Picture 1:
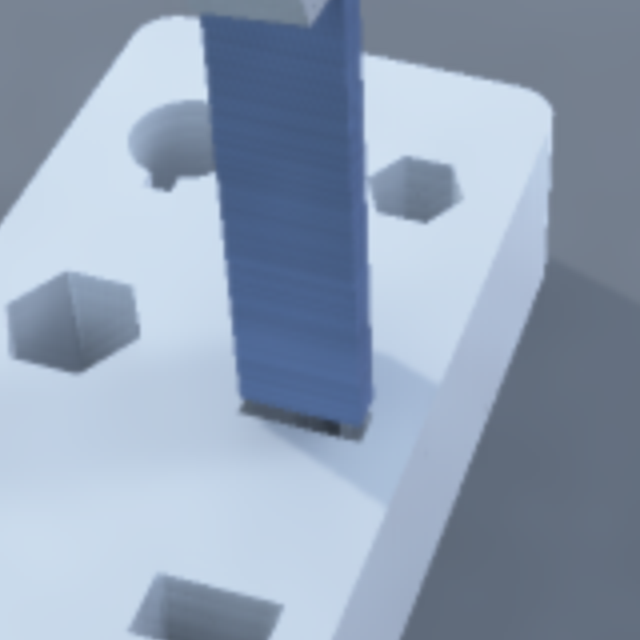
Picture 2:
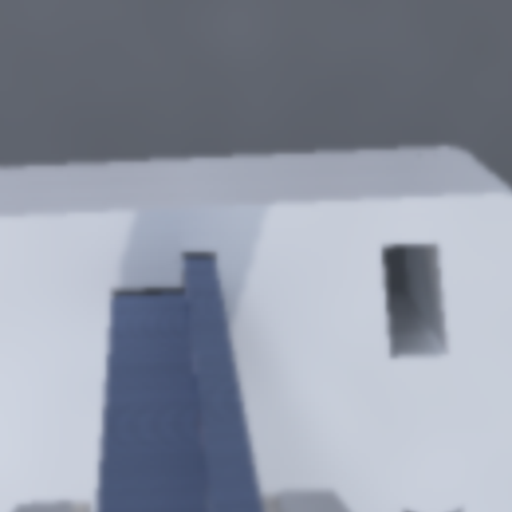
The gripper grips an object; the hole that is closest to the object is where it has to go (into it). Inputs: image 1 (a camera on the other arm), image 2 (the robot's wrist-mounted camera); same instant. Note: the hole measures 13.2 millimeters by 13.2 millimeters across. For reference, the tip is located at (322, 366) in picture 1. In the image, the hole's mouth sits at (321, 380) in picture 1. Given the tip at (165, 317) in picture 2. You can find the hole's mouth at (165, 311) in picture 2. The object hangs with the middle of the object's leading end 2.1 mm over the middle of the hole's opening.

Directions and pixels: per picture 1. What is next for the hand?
It's lined up and straight, so slide it straight in.
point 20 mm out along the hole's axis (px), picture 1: (313, 242)
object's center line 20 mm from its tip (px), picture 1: (313, 226)
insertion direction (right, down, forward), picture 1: [-0.05, 0.73, 0.69]
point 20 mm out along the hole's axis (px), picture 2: (169, 379)
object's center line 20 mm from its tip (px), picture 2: (169, 386)
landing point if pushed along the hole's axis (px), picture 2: (165, 310)
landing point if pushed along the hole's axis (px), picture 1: (322, 380)
